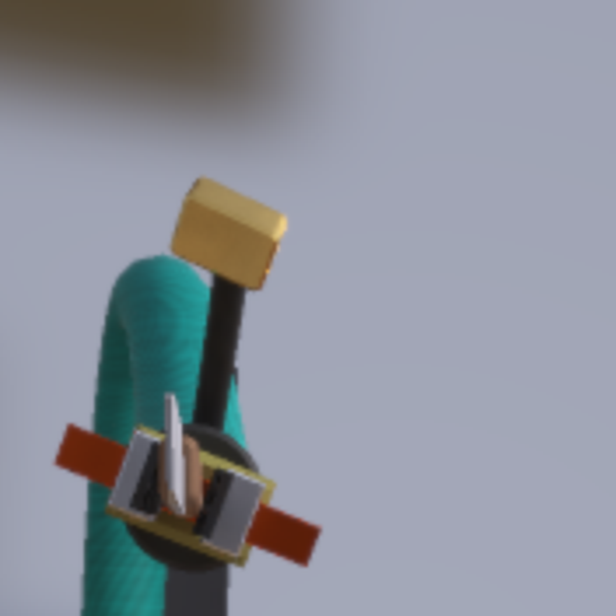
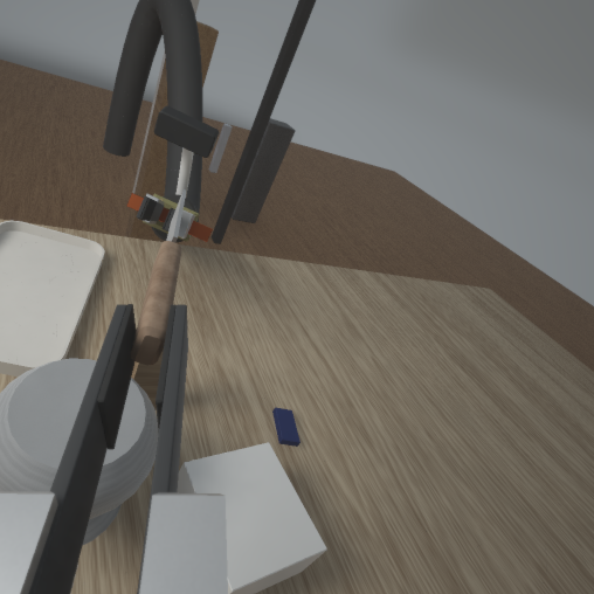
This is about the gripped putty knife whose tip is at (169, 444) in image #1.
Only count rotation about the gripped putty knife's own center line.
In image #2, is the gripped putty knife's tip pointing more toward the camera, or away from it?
away
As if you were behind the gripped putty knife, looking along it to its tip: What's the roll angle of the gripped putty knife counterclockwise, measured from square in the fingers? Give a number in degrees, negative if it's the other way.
-22
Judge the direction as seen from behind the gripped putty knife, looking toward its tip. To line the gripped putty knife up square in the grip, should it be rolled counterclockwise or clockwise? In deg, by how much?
22 deg counterclockwise
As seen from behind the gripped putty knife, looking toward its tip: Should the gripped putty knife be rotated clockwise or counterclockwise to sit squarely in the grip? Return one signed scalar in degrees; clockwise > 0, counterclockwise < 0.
-22
